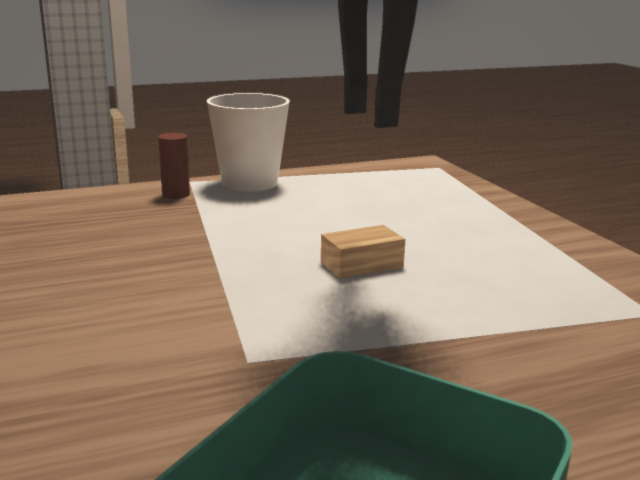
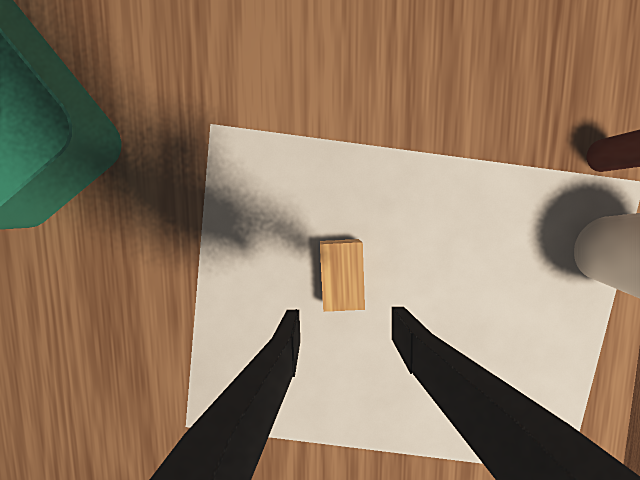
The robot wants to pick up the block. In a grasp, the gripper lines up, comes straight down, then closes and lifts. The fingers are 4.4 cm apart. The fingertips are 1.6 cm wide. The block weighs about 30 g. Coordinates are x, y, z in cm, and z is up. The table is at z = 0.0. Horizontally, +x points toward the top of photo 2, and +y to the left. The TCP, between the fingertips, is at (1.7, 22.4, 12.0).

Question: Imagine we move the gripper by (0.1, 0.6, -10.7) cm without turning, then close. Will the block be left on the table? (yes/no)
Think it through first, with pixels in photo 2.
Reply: Open fingertips: (302, 271) and (352, 270)
Their height above the table: 1.3 cm
Way in: a finger hits the block at (354, 263).
Answer: yes

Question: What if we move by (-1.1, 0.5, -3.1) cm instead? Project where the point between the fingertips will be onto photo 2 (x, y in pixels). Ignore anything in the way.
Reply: (333, 320)

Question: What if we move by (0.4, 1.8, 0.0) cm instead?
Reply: (308, 316)

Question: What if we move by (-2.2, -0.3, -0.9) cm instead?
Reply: (349, 358)

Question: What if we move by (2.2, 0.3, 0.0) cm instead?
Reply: (339, 279)

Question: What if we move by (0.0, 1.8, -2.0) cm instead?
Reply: (309, 309)

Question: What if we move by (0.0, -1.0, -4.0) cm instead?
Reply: (355, 297)

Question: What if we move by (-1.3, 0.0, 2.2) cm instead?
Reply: (350, 377)
